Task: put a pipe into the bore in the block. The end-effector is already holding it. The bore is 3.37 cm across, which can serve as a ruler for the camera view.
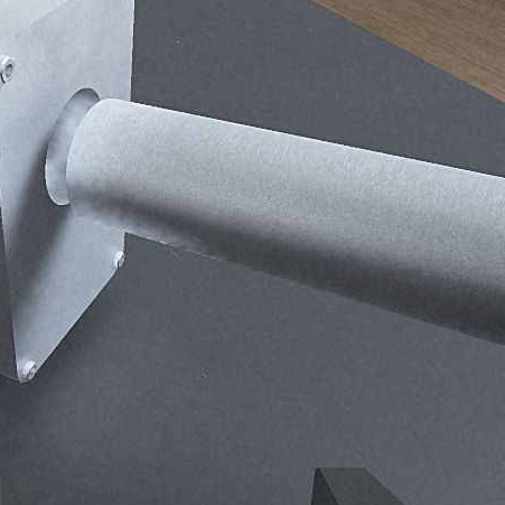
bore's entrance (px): [75, 147]
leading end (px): [101, 160]
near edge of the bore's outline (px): [49, 139]
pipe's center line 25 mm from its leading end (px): [183, 181]
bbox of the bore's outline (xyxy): [45, 87, 103, 204]
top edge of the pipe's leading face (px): [116, 99]
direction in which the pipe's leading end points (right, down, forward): [-0.83, -0.30, 0.46]
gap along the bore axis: 11.2 mm
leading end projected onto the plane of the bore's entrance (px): [65, 150]
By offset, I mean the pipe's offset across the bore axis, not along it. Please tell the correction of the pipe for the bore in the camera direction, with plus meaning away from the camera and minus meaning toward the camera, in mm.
+5.8 mm
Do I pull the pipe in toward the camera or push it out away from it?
Push it out away from the camera, 5.8 mm.
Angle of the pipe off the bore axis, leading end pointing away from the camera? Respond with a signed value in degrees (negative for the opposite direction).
8
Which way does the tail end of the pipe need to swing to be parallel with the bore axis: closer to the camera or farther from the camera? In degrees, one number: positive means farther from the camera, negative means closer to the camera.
8
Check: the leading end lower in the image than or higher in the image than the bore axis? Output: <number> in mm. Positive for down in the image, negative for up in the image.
1.4
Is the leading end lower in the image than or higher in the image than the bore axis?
lower
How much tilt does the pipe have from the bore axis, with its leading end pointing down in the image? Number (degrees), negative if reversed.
2
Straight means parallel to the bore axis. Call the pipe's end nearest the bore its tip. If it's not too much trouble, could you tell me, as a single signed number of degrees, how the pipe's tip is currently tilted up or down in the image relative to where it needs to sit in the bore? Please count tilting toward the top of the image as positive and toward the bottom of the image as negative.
-2°
